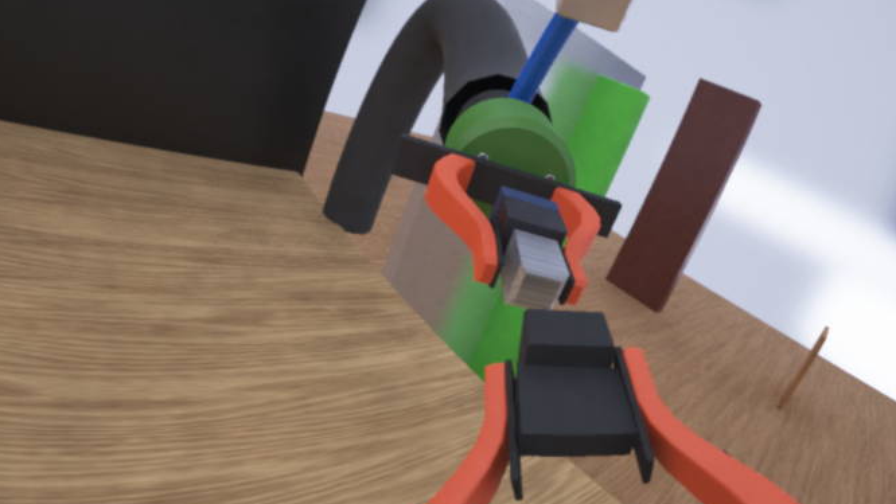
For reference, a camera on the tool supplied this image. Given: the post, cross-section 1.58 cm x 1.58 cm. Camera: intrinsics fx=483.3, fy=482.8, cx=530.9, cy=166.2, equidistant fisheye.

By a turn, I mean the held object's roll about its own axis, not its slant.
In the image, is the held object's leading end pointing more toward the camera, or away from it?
away

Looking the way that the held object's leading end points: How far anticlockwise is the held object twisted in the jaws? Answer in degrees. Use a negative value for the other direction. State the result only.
-12
